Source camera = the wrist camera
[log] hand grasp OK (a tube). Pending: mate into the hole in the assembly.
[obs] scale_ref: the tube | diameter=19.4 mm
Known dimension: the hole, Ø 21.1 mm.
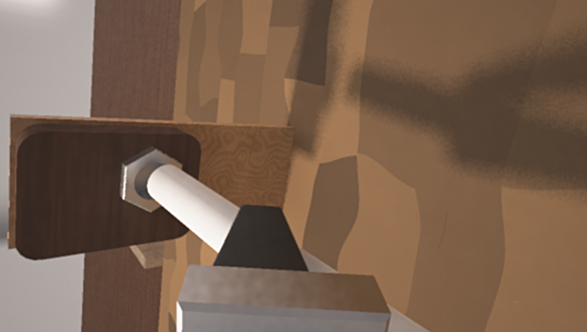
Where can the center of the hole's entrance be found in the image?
(154, 181)
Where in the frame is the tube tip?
(165, 182)
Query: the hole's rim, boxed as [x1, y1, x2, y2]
[134, 162, 172, 199]
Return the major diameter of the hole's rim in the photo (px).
41
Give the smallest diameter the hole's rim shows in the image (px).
35
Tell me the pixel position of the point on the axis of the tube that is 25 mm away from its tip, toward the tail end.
(190, 201)
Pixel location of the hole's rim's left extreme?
(134, 185)
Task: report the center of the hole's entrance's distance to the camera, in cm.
20.6 cm
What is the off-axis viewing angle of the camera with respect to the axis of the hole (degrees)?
26
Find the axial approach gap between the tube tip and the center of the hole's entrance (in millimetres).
10
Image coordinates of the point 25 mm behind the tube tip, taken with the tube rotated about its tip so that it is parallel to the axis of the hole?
(183, 198)
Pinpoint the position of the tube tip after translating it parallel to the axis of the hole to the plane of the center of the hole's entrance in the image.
(159, 176)
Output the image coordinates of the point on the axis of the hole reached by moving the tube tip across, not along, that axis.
(160, 187)
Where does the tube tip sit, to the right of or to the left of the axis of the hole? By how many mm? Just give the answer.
3 mm right
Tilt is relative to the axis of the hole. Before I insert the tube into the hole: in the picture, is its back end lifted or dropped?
Dropped
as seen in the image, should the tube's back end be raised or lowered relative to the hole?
it should be raised.
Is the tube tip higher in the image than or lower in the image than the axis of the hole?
Higher
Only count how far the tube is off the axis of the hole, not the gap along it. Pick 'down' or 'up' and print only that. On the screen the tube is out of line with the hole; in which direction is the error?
up
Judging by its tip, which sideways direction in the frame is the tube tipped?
Left
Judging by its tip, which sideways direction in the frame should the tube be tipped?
Right
